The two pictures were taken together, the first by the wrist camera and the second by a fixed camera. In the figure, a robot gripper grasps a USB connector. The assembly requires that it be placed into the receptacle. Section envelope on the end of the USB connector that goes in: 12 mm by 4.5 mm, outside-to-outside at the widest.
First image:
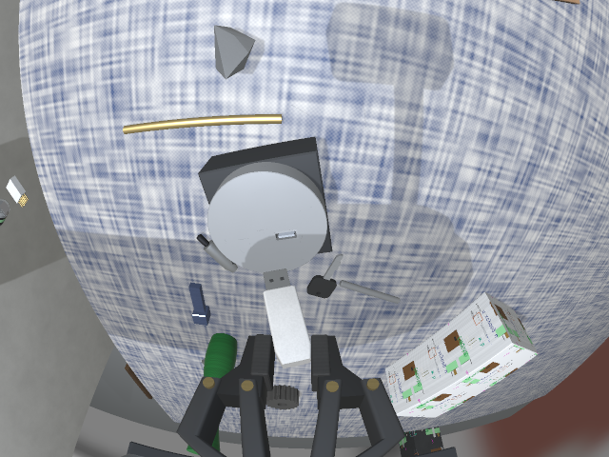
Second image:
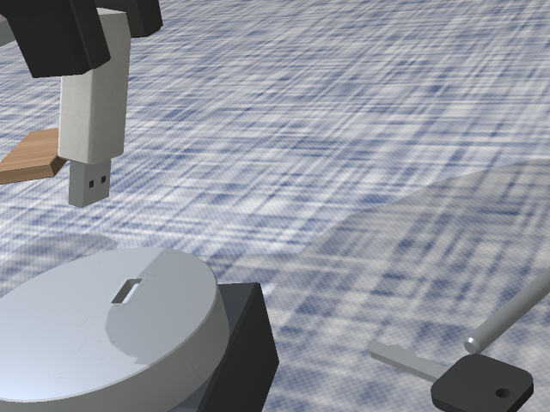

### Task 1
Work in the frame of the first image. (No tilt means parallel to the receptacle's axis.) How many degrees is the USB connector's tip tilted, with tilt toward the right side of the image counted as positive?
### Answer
-16°
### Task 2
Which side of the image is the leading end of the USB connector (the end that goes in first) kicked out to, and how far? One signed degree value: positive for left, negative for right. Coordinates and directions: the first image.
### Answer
16°
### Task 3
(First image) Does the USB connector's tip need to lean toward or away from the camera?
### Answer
It needs to lean away from the camera.
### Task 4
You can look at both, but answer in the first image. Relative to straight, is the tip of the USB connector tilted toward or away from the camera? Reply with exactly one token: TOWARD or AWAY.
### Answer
TOWARD
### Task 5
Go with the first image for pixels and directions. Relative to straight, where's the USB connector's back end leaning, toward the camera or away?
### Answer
It's leaning away from the camera.
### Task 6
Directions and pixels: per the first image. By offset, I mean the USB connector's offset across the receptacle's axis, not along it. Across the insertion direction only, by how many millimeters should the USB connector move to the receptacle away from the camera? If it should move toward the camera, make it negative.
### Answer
-1.6 mm
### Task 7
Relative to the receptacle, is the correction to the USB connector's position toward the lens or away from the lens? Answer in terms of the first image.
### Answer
Toward the lens
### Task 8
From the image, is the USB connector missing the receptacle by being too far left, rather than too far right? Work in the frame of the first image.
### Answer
Yes
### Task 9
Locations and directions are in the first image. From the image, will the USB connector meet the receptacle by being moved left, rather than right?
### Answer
No
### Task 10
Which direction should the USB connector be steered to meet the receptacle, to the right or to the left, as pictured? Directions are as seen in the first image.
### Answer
It should be steered to the right.
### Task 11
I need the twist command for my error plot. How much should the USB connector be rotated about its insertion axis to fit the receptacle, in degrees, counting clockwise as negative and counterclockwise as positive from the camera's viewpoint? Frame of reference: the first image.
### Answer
9°
